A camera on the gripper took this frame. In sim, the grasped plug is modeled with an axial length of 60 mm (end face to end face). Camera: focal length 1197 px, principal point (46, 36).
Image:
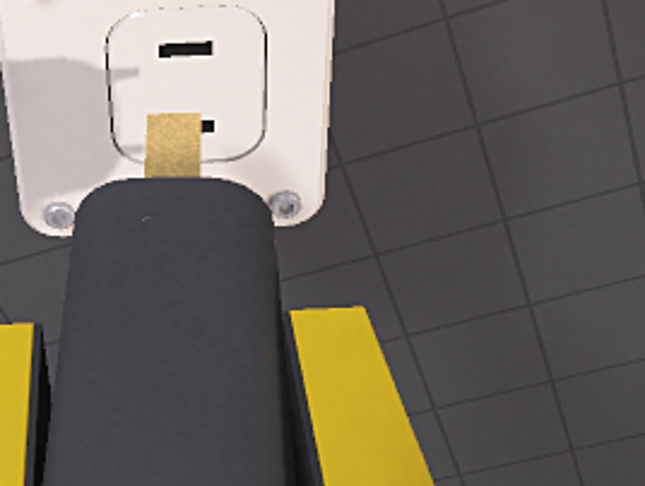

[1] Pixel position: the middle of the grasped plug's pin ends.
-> (176, 157)
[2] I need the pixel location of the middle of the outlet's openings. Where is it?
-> (187, 89)
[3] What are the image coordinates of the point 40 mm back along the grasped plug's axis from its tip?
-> (171, 427)
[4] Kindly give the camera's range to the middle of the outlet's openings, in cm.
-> 15.6 cm
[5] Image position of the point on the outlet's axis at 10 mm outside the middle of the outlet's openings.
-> (192, 138)
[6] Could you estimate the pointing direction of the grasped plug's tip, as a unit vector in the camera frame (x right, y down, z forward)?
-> [0.10, -0.56, 0.82]
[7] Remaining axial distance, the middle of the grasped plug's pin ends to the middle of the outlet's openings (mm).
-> 11.8 mm
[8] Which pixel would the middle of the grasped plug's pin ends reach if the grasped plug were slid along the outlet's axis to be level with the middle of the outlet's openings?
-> (170, 99)
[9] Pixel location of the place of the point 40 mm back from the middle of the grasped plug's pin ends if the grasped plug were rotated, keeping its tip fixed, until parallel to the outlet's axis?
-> (202, 431)
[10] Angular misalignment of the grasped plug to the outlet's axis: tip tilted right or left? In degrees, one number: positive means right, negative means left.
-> +4
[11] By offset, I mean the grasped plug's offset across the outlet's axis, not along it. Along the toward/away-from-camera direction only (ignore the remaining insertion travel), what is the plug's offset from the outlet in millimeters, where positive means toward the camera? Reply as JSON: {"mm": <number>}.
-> {"mm": -1.3}
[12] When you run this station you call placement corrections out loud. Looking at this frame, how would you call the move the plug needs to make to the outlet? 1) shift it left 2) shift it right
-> 2
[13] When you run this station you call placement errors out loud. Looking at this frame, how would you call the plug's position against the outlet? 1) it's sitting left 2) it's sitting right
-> 1
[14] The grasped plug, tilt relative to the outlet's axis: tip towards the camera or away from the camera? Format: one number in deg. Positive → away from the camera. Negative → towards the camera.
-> +1
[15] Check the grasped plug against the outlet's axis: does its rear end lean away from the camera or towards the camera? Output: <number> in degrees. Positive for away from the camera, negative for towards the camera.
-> -1
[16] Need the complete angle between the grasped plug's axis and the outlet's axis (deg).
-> 4 degrees
